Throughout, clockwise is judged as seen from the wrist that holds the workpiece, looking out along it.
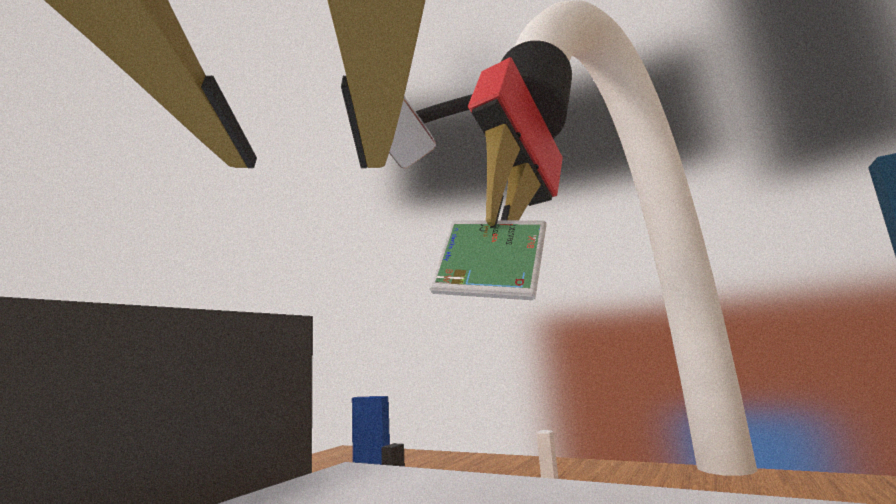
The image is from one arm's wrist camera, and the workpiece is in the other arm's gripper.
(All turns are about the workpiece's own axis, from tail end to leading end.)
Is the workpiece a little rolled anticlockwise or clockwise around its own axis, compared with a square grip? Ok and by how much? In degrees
Anticlockwise, 19 deg
